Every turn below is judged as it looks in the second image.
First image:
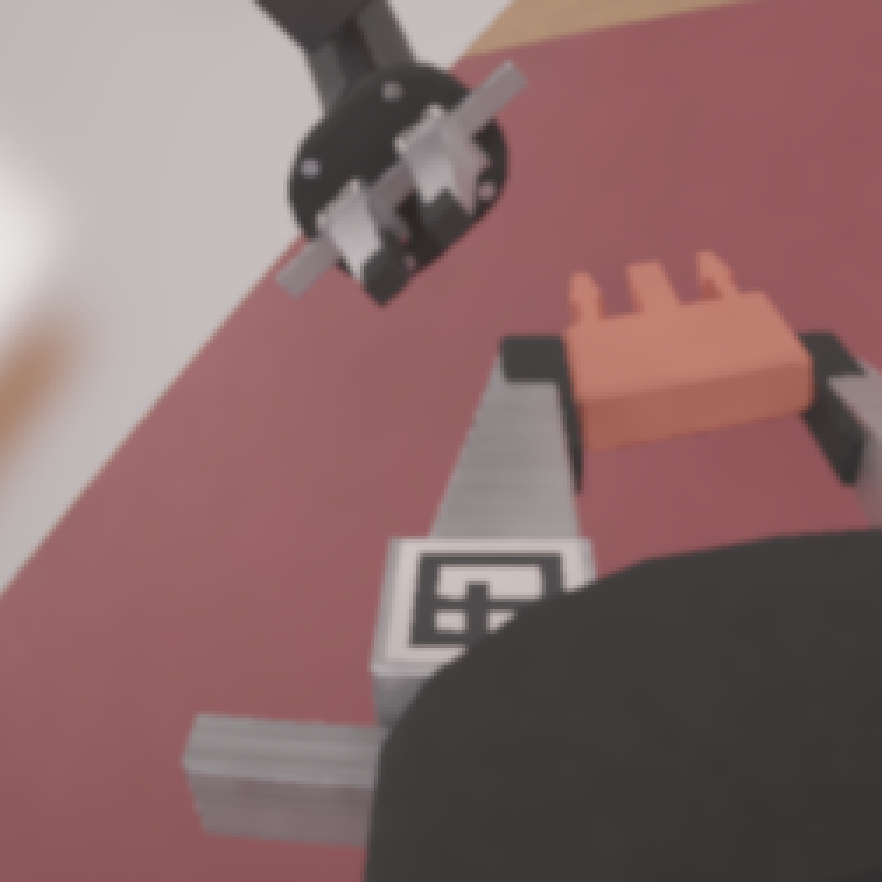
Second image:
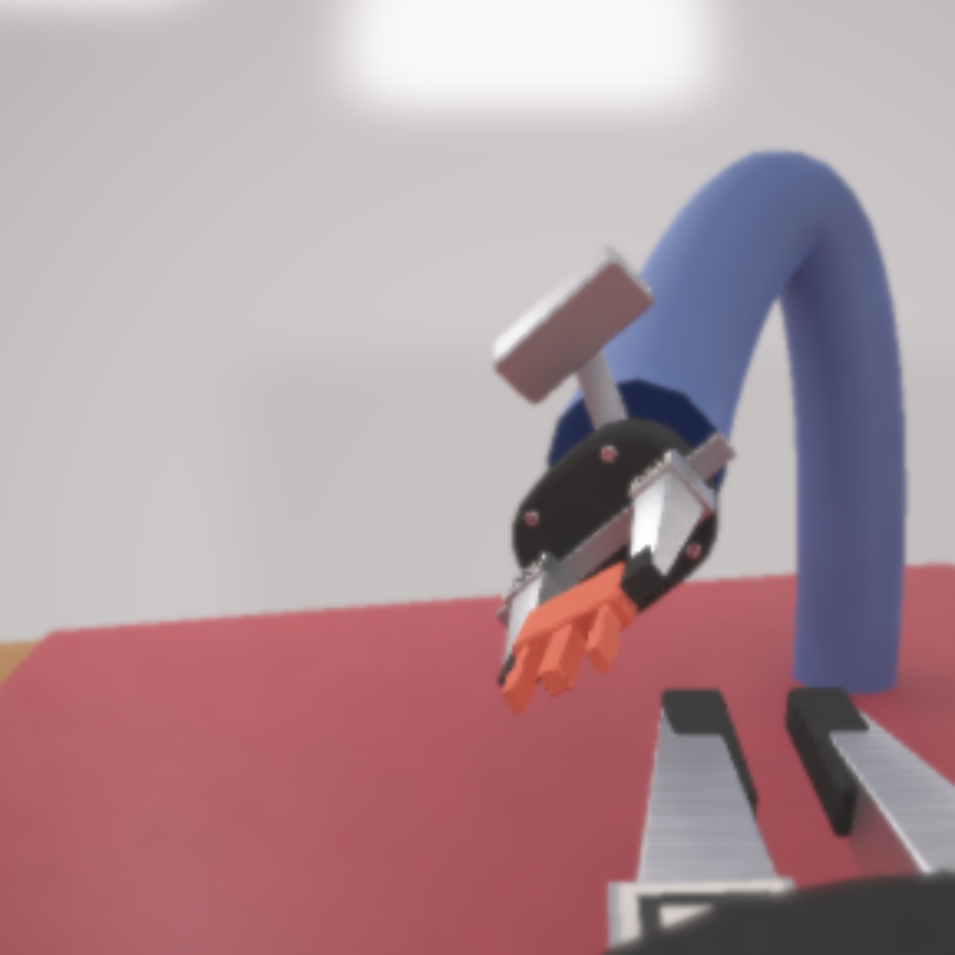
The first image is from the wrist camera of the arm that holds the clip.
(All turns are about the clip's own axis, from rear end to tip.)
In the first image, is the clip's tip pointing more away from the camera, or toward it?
Away

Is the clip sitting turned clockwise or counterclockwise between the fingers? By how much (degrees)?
Clockwise, 10°
